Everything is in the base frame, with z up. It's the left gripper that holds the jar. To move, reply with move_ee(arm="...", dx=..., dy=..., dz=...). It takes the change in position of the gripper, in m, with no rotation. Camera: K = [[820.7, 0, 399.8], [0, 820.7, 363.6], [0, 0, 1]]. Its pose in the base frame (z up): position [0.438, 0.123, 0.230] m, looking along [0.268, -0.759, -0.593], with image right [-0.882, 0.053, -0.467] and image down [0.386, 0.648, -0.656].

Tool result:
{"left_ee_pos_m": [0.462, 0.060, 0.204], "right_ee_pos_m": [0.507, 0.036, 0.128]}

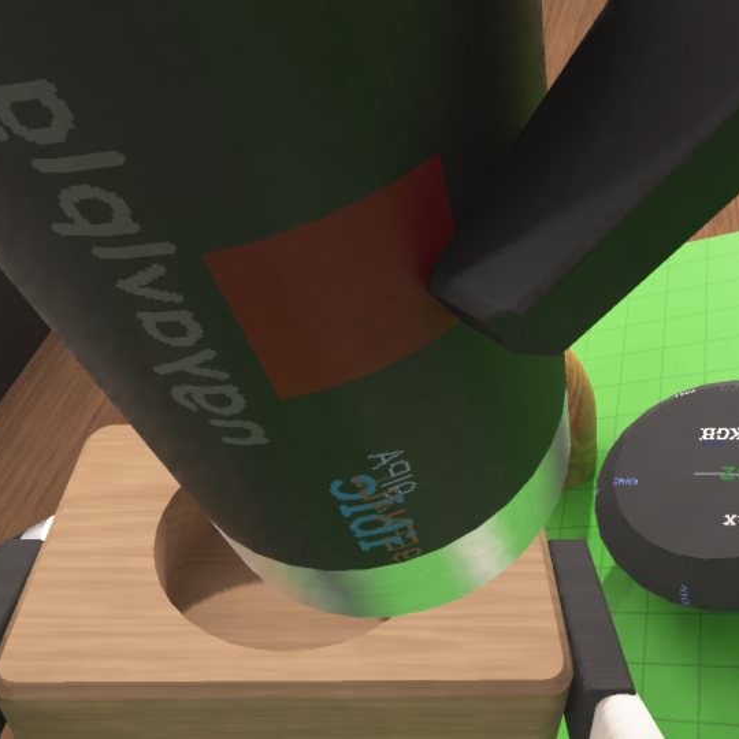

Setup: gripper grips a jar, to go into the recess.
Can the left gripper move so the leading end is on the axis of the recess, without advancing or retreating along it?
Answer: move_ee(arm="left", dx=0.013, dy=-0.017, dz=0.006)
